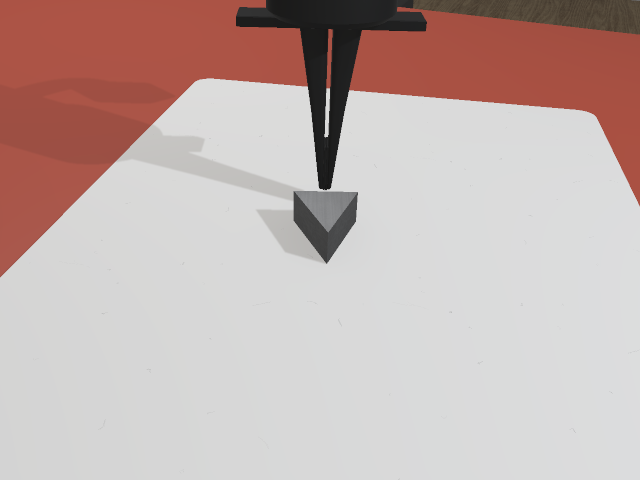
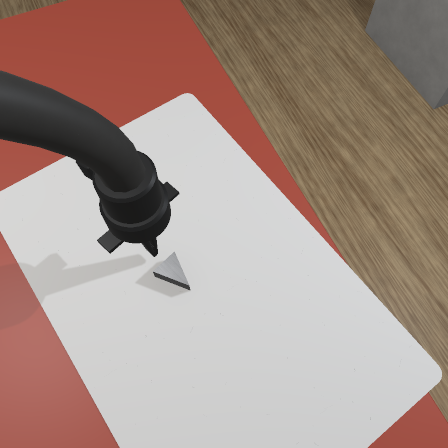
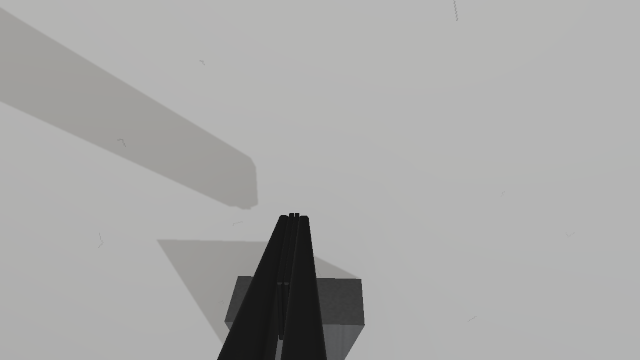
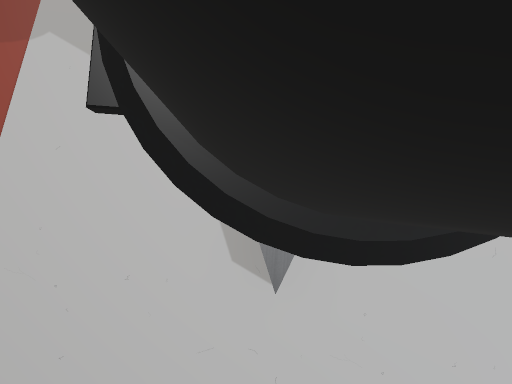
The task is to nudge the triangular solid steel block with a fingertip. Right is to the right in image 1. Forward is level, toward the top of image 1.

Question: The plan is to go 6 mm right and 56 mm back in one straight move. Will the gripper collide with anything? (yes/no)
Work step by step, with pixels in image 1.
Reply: Path of the gripper's tip: (324, 184) to (335, 228)
Height above the table: 14 mm to 14 mm
After 16 mm, a finger hits the triangular solid steel block at (324, 191).
Answer: yes
